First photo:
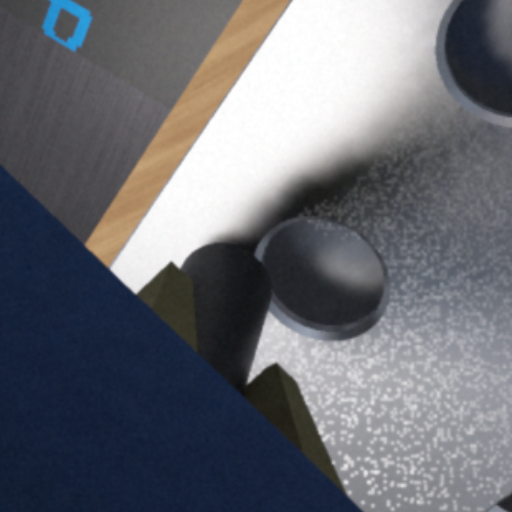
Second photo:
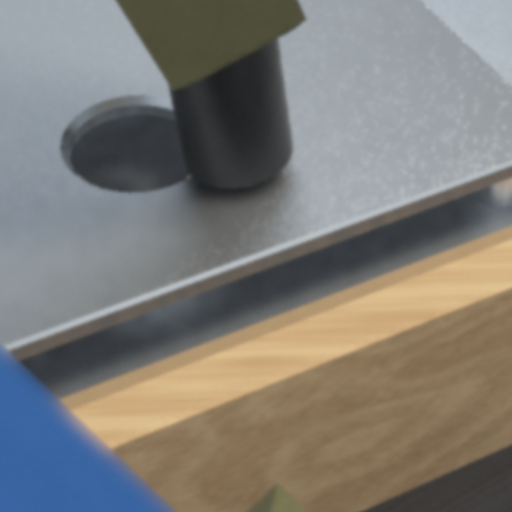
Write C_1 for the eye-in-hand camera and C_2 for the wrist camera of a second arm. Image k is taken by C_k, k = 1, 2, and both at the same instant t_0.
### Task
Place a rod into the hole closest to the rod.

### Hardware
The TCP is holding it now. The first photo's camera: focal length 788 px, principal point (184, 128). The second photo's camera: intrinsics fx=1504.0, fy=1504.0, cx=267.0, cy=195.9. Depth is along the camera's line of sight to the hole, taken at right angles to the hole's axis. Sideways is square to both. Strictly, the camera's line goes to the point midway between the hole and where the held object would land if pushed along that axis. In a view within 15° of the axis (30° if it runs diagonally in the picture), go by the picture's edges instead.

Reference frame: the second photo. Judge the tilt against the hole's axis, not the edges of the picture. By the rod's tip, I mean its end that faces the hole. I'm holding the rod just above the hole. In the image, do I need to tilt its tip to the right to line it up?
No
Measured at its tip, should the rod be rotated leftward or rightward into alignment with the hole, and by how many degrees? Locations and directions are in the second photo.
Leftward, 7°
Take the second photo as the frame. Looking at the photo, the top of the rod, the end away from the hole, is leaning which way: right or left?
left
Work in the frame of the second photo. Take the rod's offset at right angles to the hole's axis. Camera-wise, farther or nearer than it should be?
Nearer
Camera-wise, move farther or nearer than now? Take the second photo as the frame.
Farther
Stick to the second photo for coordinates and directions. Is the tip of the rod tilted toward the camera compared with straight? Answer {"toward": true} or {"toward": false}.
{"toward": true}
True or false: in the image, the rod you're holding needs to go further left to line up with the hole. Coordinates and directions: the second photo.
True
